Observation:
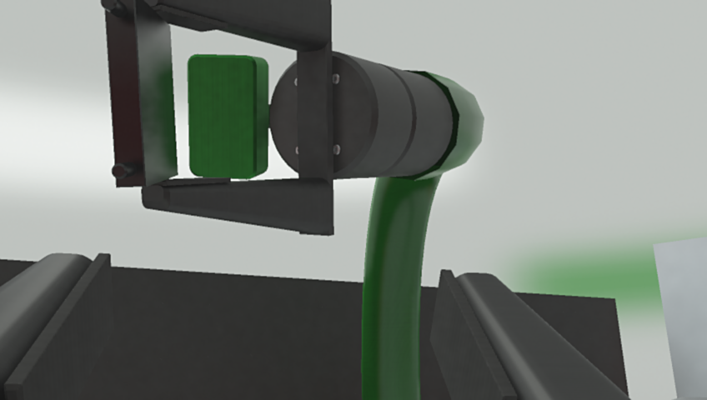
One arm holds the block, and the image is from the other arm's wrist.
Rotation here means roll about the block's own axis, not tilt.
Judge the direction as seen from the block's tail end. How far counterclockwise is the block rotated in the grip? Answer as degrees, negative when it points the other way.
-1
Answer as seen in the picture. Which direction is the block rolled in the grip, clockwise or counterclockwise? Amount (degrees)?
counterclockwise, 1°
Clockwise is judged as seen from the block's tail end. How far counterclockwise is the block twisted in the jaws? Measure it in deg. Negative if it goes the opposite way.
-1
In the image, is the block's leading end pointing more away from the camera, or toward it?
toward
